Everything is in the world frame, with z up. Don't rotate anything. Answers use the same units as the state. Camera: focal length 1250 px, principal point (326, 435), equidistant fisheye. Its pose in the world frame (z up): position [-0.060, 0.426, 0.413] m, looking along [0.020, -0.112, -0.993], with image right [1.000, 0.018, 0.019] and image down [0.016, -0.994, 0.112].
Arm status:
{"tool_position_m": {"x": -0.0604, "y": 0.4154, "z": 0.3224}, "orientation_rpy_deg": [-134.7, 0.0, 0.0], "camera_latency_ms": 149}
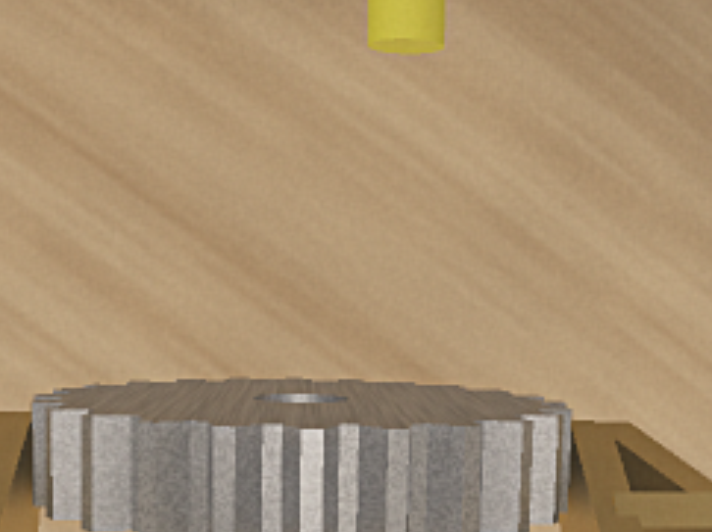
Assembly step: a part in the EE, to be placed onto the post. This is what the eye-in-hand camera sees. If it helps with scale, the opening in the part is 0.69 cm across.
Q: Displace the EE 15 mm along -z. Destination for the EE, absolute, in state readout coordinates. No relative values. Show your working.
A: Now at {"x": -0.0604, "y": 0.4154, "z": 0.3224}
Move by {"x": 0.0000, "y": 0.0000, "z": -0.0150}
x: -0.0604 + 0.0000 = -0.0604
y: 0.4154 + 0.0000 = 0.4154
z: 0.3224 - 0.0150 = 0.3074
Answer: {"x": -0.0604, "y": 0.4154, "z": 0.3074}
